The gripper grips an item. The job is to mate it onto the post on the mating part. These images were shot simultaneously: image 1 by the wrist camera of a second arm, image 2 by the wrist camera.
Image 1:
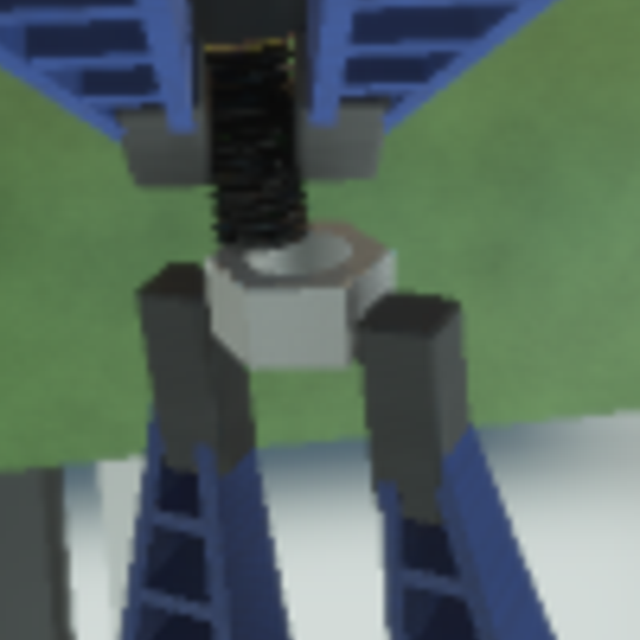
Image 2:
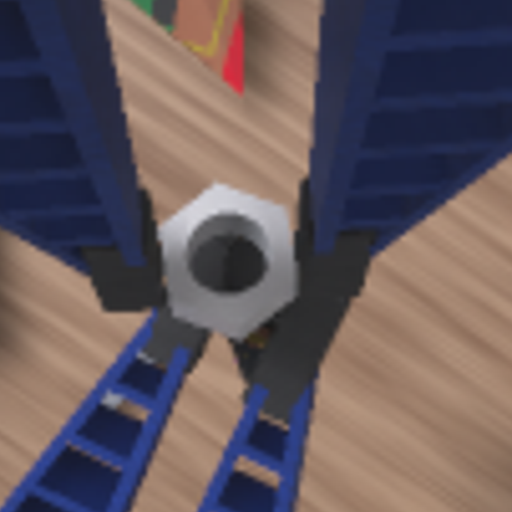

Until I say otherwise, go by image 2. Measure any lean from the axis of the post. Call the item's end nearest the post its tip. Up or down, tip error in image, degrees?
Down 5°
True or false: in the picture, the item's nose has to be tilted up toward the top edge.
True
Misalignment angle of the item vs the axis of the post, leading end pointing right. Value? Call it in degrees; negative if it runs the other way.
-3
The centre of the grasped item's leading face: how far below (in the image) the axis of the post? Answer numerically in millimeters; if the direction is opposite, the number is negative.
1.0
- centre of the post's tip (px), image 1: (262, 237)
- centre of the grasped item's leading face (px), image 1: (298, 252)
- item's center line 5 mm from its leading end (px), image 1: (301, 298)
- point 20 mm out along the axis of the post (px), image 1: (280, 421)
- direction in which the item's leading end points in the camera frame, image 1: [-0.08, -0.93, -0.36]
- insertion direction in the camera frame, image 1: [-0.10, -0.96, -0.27]
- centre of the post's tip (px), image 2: (261, 266)
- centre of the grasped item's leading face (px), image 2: (228, 272)
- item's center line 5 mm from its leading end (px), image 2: (228, 261)
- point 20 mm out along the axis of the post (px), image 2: (255, 229)
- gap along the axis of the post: 1.0 mm
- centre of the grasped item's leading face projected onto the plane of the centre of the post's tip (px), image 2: (228, 274)
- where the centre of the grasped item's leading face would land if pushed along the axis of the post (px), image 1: (297, 243)
